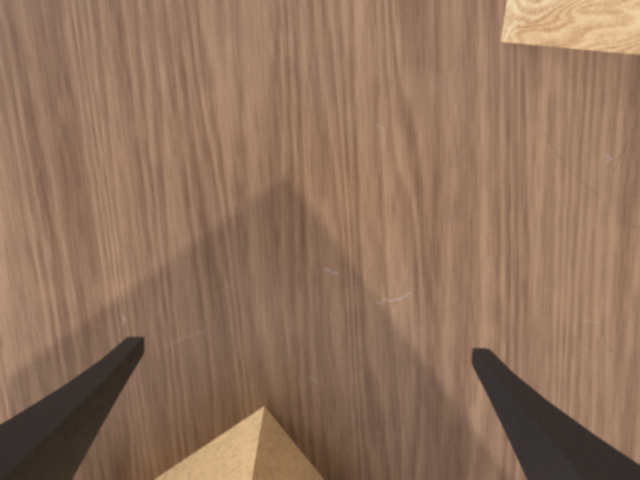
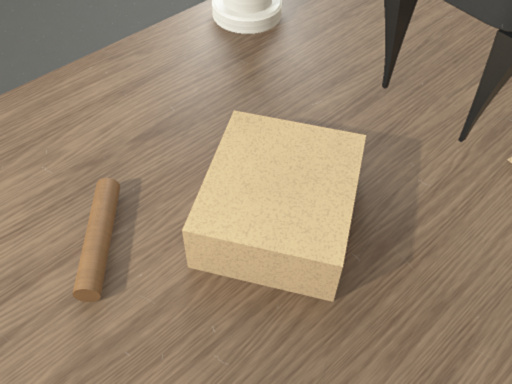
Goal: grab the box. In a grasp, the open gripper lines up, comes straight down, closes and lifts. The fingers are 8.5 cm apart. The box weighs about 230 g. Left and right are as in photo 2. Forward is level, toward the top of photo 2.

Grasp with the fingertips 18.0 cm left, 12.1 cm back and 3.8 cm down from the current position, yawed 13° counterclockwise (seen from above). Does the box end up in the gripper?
No.
